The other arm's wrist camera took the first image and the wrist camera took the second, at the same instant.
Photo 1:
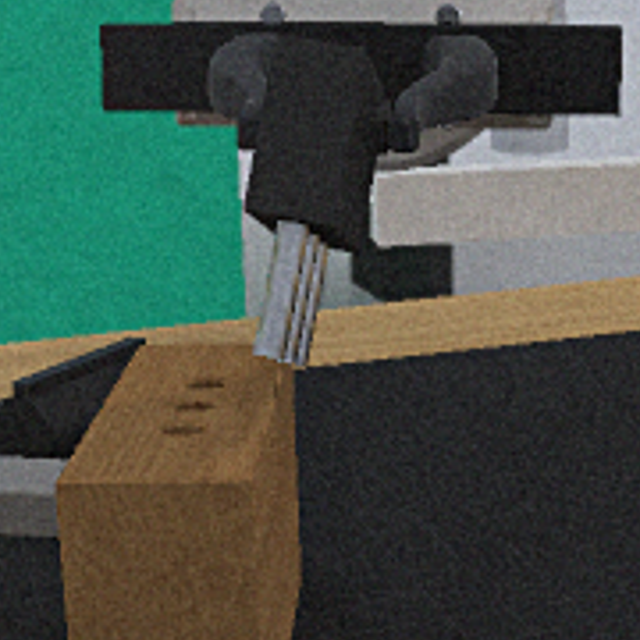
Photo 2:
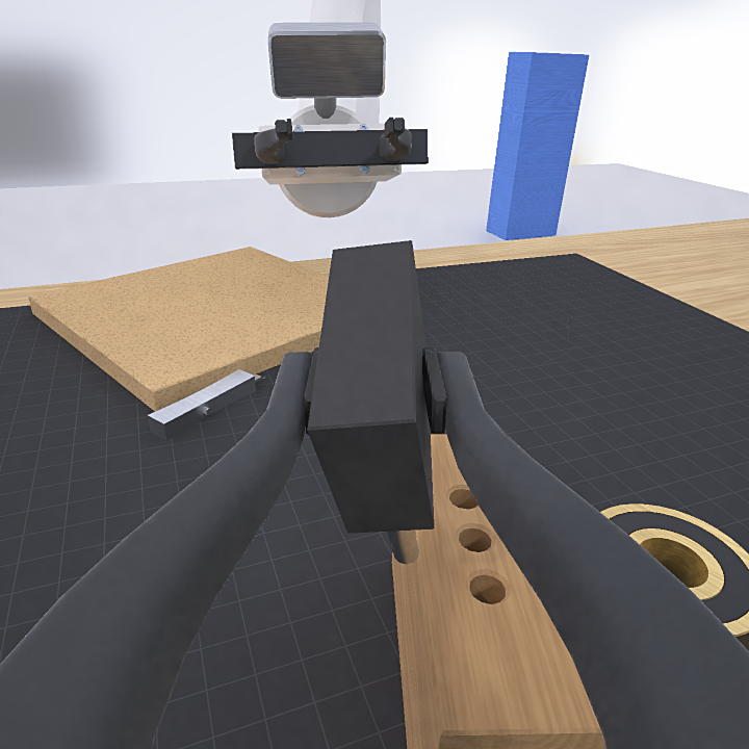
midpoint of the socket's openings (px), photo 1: (195, 403)
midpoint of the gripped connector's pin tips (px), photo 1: (281, 361)
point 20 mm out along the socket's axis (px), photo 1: (188, 276)
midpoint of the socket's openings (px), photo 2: (475, 537)
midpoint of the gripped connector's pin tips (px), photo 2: (405, 493)
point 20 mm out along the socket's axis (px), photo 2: (488, 454)
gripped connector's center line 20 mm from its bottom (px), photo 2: (391, 430)
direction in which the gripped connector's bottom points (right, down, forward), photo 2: [0.16, 0.68, 0.72]
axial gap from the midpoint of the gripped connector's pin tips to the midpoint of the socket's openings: 8 mm
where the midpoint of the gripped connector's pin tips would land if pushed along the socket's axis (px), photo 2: (403, 523)
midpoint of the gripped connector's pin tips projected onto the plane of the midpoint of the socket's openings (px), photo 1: (283, 409)
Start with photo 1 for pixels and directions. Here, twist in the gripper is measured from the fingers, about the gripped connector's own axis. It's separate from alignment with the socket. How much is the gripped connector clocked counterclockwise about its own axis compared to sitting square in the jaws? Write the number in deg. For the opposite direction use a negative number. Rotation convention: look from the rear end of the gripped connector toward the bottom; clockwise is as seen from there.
-2
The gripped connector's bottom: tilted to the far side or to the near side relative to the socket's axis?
near side
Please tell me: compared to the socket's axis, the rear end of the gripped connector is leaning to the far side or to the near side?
far side
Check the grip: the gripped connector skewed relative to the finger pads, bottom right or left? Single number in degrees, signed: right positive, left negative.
-9
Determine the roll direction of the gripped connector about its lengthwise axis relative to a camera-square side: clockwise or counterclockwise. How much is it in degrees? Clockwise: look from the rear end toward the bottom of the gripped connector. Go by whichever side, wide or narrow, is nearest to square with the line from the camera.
9 degrees clockwise
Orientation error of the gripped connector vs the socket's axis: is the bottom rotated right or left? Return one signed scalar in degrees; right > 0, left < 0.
-13
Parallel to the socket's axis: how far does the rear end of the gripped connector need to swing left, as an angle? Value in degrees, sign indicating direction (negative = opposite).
13
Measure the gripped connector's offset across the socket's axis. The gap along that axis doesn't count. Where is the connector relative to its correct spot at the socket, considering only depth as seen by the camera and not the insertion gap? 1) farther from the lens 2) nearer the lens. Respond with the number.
2
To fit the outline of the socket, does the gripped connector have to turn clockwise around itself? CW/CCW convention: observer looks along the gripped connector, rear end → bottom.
no
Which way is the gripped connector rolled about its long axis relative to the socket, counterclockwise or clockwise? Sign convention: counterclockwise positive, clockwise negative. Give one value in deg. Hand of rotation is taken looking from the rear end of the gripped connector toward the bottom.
-5
